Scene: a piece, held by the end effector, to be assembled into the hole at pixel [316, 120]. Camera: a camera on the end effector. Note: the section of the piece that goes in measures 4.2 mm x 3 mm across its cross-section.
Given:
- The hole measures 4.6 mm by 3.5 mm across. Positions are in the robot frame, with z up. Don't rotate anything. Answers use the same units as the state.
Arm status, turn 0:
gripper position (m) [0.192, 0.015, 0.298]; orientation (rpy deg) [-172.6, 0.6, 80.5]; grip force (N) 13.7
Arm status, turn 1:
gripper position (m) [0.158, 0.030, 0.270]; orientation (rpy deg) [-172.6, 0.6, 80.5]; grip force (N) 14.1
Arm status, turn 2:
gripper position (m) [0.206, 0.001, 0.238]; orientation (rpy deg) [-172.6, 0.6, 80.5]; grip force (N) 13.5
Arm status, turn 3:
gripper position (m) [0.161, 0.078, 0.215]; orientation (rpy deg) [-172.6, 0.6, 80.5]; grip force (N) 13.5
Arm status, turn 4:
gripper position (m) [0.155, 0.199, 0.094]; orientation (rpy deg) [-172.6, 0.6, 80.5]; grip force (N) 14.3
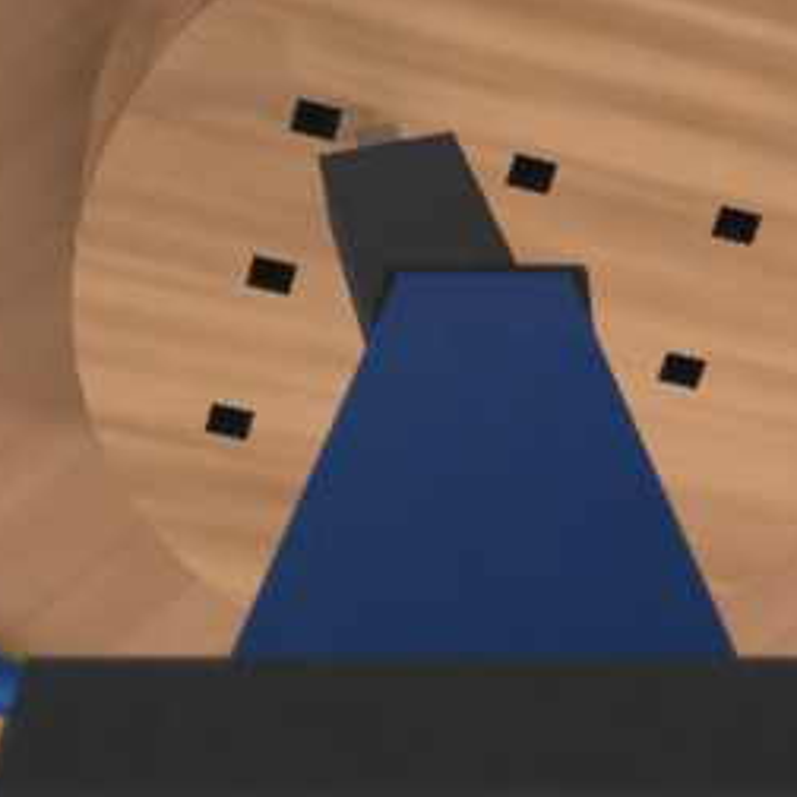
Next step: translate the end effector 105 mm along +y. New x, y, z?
[0.155, 0.304, 0.094]
